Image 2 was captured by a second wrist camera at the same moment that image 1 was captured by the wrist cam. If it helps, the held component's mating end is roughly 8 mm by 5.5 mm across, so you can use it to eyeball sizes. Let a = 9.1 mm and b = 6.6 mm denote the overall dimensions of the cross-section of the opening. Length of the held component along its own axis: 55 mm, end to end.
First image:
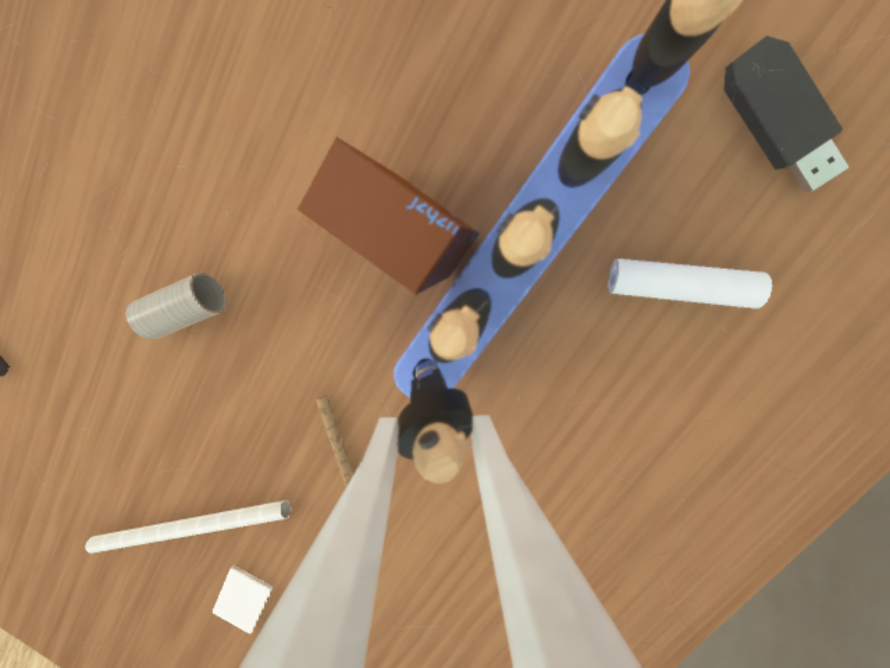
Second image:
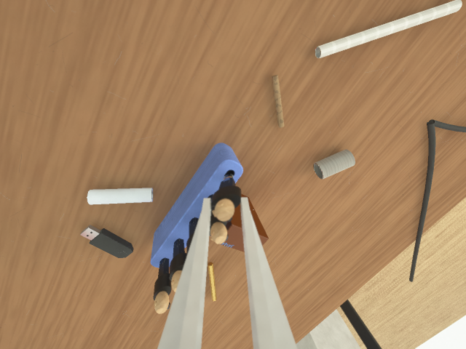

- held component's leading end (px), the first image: (426, 368)
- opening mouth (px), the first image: (424, 371)
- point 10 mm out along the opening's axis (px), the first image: (418, 380)
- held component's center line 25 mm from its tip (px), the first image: (431, 404)
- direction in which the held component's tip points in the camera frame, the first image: [-0.10, -0.33, 0.94]
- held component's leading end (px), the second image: (228, 177)
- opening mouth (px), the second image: (229, 174)
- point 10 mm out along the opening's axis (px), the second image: (232, 181)
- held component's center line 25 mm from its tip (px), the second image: (226, 191)
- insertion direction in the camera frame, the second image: [-0.22, -0.49, 0.84]
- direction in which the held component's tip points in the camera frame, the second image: [0.03, -0.39, 0.92]
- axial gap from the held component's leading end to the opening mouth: 1.3 mm
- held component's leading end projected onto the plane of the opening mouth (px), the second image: (228, 176)
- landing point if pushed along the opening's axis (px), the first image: (427, 367)
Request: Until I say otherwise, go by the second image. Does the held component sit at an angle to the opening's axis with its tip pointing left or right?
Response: right
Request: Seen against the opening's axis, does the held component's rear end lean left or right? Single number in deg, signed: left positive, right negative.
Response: 11.5
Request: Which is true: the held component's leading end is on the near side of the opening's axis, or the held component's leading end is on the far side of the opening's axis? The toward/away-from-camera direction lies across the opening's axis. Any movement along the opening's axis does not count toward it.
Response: far side
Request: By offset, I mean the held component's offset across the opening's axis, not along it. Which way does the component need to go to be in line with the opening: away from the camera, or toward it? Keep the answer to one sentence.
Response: It needs to go toward the camera.
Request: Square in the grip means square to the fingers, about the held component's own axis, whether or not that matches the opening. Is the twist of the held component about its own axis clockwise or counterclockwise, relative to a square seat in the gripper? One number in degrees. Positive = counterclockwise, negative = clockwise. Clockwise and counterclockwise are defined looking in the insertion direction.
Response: 24.6
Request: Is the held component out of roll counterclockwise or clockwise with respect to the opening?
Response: clockwise
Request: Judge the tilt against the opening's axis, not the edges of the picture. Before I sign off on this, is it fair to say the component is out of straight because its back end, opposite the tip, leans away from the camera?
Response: No
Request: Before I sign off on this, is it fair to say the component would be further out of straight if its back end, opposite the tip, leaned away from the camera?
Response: No
